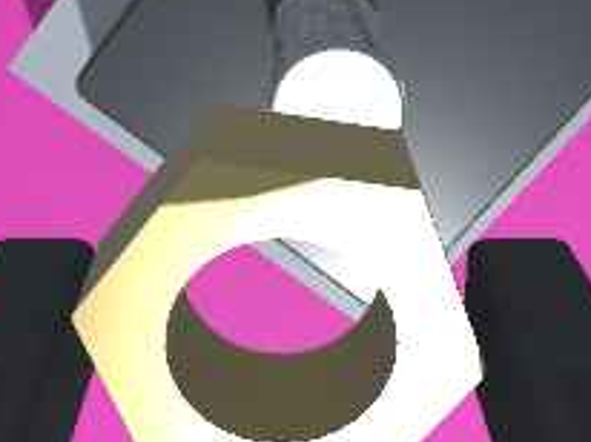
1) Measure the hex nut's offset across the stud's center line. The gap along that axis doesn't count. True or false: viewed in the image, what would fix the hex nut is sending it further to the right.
True
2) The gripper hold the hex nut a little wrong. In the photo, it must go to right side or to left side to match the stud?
Right side
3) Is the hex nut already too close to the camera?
No
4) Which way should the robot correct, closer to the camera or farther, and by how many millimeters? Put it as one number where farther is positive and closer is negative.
-0.6 mm
